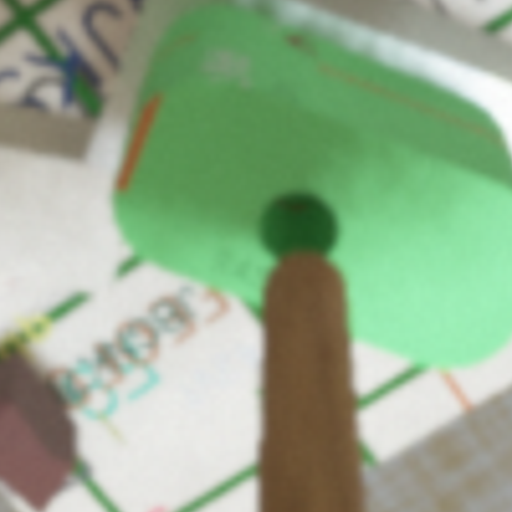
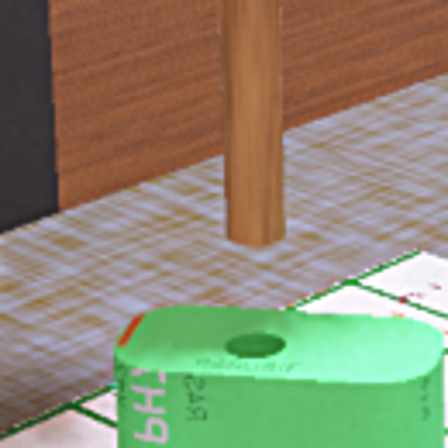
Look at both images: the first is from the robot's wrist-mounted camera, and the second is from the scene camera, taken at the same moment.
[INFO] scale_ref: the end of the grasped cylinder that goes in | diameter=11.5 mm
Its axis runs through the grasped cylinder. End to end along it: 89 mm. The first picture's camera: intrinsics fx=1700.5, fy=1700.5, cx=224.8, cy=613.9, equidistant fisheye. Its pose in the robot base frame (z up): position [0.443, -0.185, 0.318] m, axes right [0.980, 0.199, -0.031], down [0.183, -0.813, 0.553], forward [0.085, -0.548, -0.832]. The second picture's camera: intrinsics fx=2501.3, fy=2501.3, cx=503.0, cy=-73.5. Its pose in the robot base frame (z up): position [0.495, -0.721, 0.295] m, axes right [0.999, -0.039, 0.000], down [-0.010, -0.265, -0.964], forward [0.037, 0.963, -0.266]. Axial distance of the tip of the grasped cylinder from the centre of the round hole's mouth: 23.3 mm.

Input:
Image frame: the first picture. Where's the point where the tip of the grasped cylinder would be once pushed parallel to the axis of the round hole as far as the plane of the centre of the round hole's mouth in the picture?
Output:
(303, 230)
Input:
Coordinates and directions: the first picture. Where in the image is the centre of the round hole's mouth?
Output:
(298, 229)
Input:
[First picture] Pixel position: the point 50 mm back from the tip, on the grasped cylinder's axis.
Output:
(310, 474)
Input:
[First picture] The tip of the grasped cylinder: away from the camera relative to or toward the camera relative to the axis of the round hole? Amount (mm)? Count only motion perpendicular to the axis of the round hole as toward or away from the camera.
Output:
0 mm
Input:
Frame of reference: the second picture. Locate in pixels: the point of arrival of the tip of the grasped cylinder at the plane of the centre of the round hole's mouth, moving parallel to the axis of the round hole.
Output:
(259, 345)
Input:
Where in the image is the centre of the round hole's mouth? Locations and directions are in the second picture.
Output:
(255, 346)
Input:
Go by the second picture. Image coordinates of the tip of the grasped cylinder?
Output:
(255, 234)
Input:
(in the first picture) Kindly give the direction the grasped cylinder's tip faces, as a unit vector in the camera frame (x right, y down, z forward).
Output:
[0.03, -0.55, 0.83]
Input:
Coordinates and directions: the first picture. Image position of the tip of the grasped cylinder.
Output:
(305, 292)
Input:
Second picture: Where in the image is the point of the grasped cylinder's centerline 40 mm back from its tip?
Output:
(250, 37)
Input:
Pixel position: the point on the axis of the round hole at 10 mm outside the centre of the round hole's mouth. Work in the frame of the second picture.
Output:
(254, 298)
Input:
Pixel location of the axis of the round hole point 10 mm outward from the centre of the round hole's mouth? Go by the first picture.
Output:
(299, 255)
